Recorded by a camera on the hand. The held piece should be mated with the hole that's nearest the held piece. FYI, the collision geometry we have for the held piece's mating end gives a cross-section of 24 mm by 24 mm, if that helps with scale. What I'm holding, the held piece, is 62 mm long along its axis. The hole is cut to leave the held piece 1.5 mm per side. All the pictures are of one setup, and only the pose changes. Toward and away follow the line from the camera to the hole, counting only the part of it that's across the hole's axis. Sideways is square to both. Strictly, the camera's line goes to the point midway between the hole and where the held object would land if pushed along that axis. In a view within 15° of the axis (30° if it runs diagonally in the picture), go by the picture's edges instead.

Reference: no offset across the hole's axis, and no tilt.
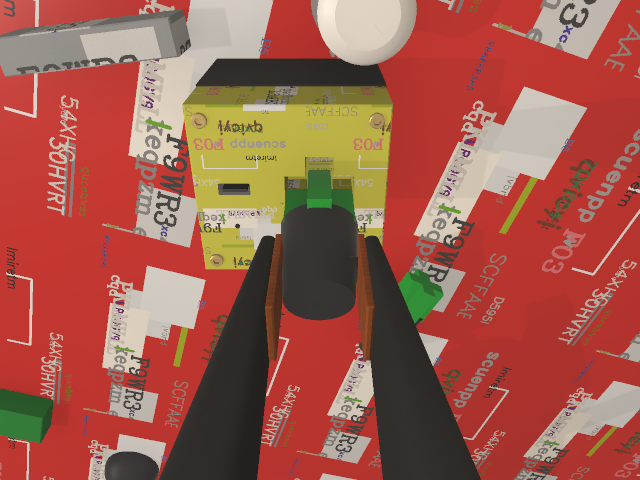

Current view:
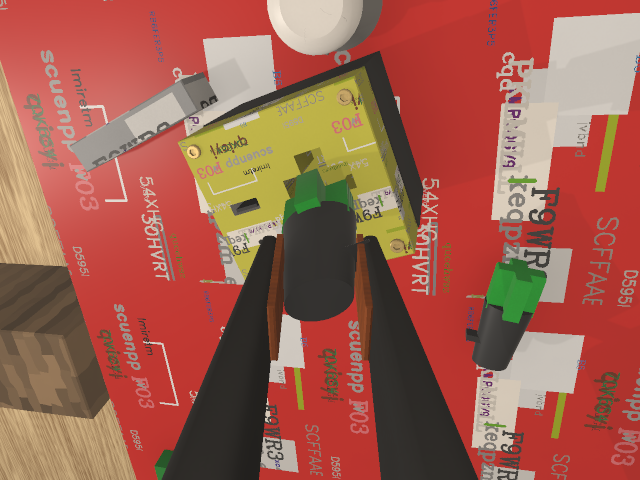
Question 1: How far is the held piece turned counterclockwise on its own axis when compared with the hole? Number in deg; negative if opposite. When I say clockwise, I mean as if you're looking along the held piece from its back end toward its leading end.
0
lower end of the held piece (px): [319, 198]
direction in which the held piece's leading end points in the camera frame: [0.00, -0.52, 0.85]
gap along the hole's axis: 5.6 mm

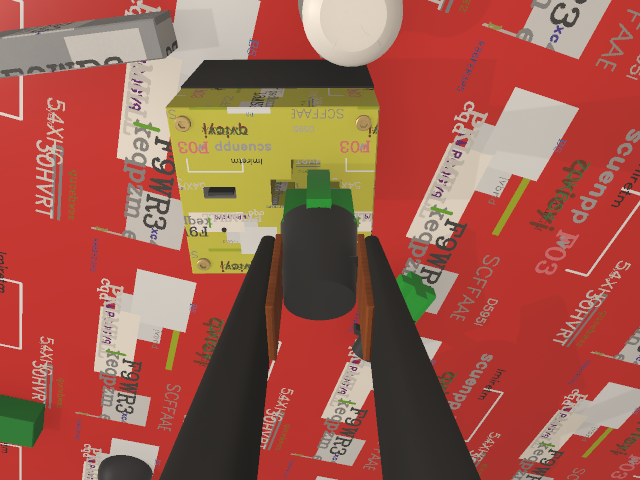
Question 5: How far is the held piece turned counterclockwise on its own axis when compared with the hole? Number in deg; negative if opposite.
0
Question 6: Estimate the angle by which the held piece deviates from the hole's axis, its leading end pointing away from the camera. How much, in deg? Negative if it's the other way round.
0
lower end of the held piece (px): [318, 197]
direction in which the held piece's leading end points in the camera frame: [-0.01, -0.52, 0.85]
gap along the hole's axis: 4.5 mm
